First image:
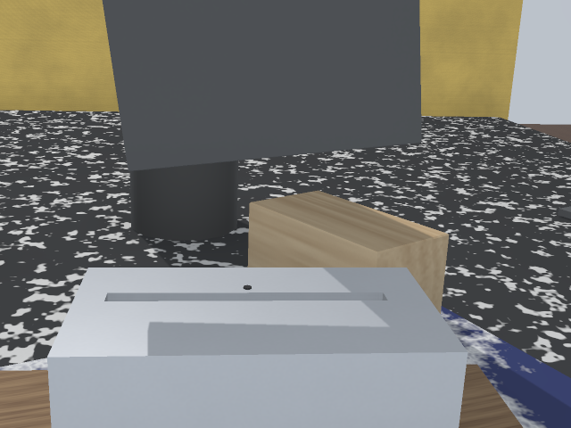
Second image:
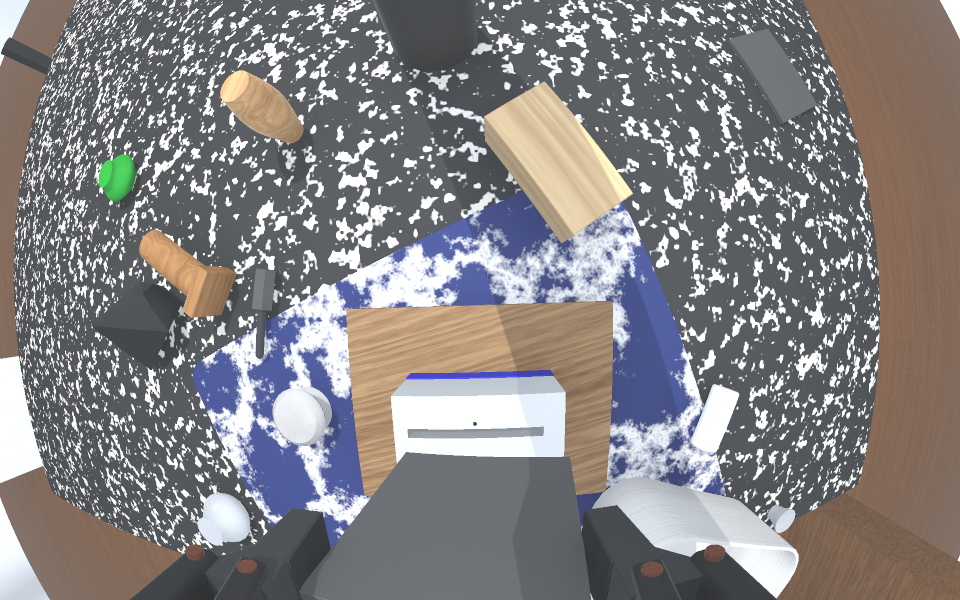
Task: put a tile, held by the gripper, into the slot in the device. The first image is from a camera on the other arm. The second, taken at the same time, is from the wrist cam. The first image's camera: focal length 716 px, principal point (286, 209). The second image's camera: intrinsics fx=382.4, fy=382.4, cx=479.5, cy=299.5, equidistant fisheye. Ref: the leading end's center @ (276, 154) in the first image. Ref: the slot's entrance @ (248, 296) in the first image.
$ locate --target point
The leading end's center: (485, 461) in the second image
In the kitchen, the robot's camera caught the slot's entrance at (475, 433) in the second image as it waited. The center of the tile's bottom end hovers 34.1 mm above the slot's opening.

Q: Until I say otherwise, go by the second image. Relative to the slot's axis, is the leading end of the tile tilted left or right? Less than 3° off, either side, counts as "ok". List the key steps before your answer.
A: Leading end at (485, 461)
50 mm back along its center line: (463, 538)
If it were straight, that would be at (483, 534)
The difference has a component of 20.6 px left
At about 3.6 px/mm, that's 20.6 / 3.6 = 5.7 mm
Its rear end leans asin(5.7 / 50) = 7° that way, so its leading end points right
Answer: right
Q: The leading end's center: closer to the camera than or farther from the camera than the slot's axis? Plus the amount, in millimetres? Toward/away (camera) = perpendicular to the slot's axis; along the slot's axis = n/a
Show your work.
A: The second image: leading end at (485, 461), slot at (475, 433)
The first image: leading end at (276, 154), slot at (248, 296)
Let g be the gap along the axis, d the offset away from the second image's camera, and s the offset to the right in the second image
s ≈ 5.4 mm
In the second image it looks 10.8 mm out along the axis: 0.37 g + 0.93 d - 0.04 s = 10.8
In the first image it looks 32.0 mm out along the axis: 0.92 g - 0.39 d - 0.01 s = 32.0
Solving: g = 34.1 mm, d = -1.7 mm
Answer: 1.7 mm closer
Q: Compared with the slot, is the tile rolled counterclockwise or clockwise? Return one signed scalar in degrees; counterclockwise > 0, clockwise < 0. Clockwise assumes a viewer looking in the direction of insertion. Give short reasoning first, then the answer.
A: Across its leading end, its midline runs from (406, 456) to (569, 461)
Matched to the slot, that would run from (406, 456) to (569, 461)
So it's rolled about 0°
Answer: 0
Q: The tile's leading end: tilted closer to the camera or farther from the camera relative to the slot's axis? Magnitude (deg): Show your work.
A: If it were straight, the tile would be seen about 26° from end-on
It's seen about 28° from end-on
Its rear end leans 28 - 26 = 2° farther from the camera, so its leading end points closer to the camera
Answer: 2° closer
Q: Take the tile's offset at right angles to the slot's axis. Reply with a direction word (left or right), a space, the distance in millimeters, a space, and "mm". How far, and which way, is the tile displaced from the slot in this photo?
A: right 5.4 mm
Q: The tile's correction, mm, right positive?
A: -5.4 mm
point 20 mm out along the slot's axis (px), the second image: (473, 450)
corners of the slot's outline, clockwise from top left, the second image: (407, 428), (543, 426), (543, 435), (408, 437)
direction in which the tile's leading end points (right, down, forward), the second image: [0.14, -0.06, 0.99]
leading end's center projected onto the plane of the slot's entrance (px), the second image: (486, 431)
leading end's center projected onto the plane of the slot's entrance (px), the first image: (271, 294)
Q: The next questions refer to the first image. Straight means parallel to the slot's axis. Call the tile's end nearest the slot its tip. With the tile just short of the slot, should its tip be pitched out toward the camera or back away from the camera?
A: Out toward the camera
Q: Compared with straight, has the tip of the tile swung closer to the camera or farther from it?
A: farther
